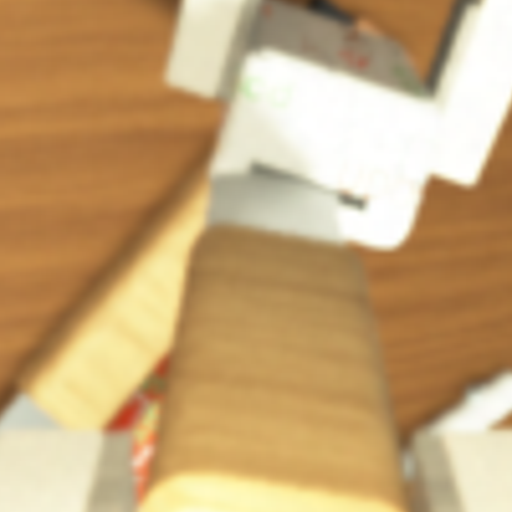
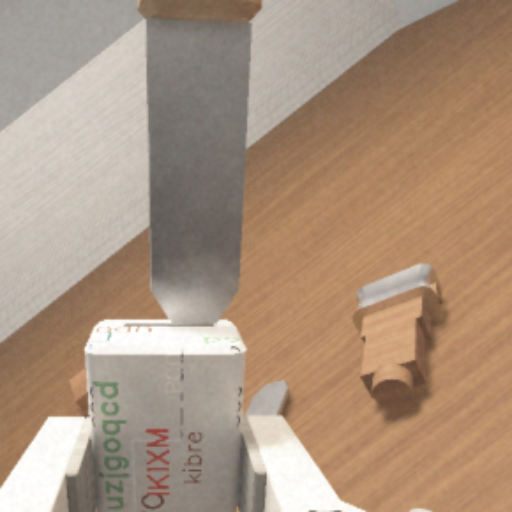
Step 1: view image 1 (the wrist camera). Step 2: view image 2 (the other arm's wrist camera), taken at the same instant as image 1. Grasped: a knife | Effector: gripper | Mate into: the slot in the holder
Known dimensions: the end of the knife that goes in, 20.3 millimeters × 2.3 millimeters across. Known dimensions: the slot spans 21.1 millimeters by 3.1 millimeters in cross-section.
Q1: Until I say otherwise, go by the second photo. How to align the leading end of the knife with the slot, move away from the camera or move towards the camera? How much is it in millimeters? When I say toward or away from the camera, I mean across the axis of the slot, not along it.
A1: Towards, 0.7 mm
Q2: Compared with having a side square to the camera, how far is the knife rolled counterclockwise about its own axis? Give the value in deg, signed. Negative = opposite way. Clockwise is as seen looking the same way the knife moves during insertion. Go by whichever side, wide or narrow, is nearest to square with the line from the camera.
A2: 11
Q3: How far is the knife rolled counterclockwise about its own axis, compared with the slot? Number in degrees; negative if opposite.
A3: 8
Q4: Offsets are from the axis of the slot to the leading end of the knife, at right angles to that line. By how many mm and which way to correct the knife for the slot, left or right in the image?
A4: 6.0 mm left
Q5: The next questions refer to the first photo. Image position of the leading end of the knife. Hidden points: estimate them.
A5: (273, 180)
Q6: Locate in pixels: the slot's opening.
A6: (309, 188)
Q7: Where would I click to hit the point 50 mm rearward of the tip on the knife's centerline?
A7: (274, 262)
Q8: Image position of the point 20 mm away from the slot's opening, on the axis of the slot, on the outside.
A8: (312, 217)
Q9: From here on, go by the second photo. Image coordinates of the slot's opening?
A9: (169, 324)
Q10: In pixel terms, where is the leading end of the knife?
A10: (194, 323)
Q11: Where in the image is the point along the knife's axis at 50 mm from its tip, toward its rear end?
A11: (198, 73)
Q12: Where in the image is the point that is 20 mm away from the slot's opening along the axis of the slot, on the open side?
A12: (168, 235)
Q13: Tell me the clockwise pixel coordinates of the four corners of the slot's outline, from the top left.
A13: (124, 323), (213, 323), (214, 326), (123, 326)
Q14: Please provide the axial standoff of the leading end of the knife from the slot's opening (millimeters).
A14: 0.1 mm
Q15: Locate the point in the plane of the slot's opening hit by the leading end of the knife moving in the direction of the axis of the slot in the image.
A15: (194, 324)
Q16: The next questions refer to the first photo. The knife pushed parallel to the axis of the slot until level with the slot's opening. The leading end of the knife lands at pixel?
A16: (273, 179)
